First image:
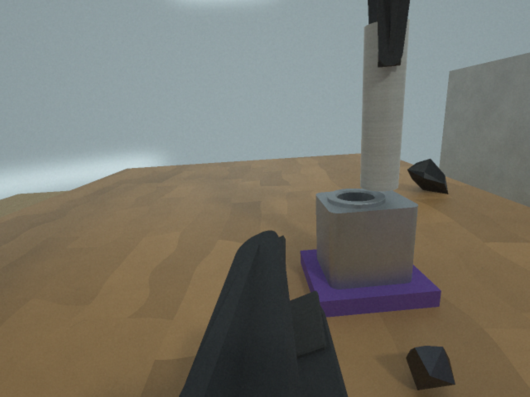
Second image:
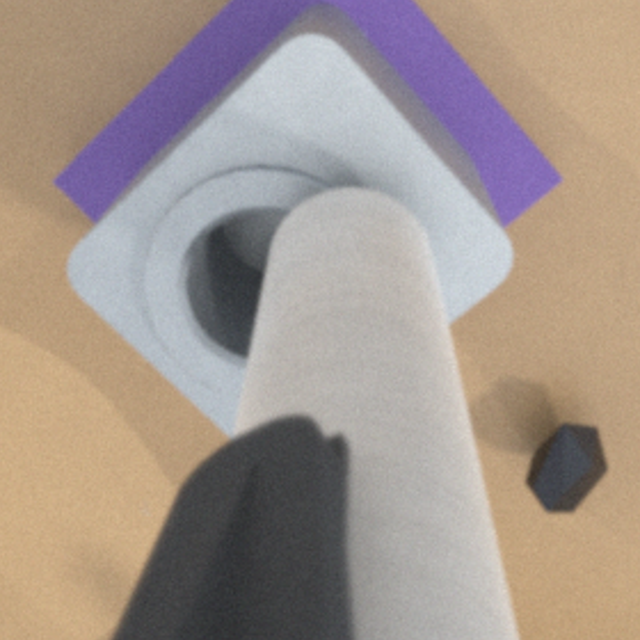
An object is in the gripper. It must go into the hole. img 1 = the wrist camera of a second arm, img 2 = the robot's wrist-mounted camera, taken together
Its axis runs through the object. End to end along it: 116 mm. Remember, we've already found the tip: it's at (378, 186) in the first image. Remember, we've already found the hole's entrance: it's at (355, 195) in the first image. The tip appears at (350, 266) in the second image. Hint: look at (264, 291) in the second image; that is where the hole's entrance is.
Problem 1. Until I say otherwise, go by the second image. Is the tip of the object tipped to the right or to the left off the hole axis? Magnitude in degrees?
left, 1 degree

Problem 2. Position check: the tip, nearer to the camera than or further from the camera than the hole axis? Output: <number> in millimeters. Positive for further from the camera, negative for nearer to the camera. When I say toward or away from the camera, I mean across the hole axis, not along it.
-10.1

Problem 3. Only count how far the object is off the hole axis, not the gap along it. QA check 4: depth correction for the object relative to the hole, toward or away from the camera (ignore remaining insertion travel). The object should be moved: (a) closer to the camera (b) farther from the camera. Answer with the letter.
b

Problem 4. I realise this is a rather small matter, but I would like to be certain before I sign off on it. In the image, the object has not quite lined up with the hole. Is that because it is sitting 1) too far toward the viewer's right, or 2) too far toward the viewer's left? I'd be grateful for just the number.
1

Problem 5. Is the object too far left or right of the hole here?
right

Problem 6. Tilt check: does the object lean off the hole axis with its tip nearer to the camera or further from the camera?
nearer
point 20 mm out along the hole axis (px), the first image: (356, 172)
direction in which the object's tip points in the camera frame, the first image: [0.08, 0.94, 0.32]
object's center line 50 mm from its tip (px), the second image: (351, 404)
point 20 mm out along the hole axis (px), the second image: (254, 333)
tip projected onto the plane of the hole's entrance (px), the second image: (350, 252)
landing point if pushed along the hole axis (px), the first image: (378, 195)

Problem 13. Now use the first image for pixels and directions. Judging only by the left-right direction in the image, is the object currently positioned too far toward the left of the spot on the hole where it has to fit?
No

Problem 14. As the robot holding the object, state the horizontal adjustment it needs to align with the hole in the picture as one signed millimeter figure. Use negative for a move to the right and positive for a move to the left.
+17.9 mm
